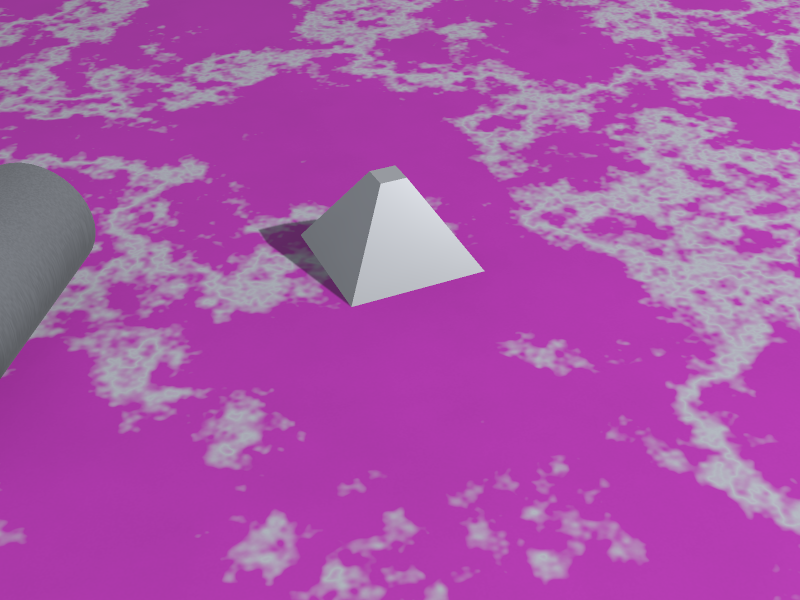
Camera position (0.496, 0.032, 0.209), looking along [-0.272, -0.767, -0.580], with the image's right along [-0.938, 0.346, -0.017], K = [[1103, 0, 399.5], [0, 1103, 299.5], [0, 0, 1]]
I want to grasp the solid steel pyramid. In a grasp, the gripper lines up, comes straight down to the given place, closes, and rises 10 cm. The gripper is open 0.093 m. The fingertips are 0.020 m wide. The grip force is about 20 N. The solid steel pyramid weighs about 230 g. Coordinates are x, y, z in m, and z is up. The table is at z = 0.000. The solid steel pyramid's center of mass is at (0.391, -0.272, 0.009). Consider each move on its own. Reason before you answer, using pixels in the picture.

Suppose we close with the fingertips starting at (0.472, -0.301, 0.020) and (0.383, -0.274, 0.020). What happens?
Open fingertips: (132, 208) and (407, 195)
Their height above the table: 0.020 m
Way in: a finger hits the solid steel pyramid at (410, 183).
Answer: A finger hits the solid steel pyramid on the way in.

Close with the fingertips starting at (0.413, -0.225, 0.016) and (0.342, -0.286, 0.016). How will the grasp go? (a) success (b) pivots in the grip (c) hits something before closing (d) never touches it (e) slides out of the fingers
Open fingertips: (374, 300) and (504, 167)
Their height above the table: 0.016 m
Way in: clear.
The fingers overlap it by 0.008 m from their tips.
They meet a corner or a slope.
That's too steep for friction to hold.
Answer: e
